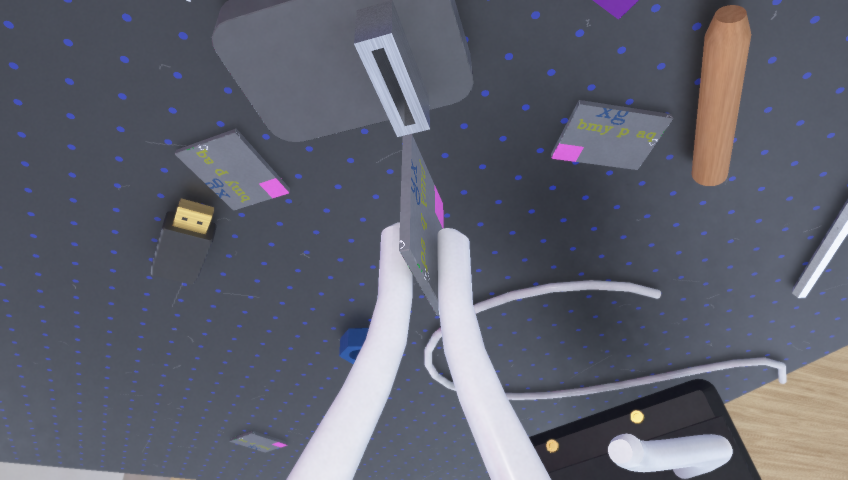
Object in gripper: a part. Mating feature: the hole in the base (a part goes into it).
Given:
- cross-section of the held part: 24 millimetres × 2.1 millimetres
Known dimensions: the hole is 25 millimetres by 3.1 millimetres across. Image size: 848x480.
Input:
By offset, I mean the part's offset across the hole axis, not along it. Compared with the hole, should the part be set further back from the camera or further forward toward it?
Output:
Further forward
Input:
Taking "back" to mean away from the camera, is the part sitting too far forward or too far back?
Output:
too far back
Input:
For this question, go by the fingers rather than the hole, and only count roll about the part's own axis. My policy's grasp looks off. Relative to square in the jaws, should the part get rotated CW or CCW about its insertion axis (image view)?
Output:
CW
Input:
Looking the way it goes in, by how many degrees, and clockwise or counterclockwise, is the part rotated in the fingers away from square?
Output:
It's rotated 29° counterclockwise away from square.
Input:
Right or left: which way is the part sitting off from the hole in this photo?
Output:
right
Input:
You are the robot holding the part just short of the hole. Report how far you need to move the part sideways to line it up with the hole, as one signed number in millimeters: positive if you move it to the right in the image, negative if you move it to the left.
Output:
-6.9 mm
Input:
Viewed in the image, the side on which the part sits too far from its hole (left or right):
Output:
Right
